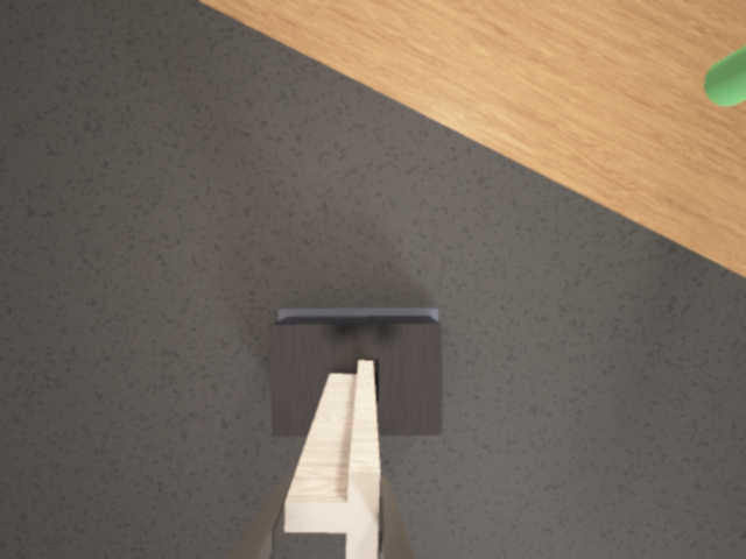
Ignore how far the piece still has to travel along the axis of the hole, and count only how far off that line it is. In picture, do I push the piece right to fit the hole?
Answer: Yes
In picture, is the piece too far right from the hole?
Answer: No
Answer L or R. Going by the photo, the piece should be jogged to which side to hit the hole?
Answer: R
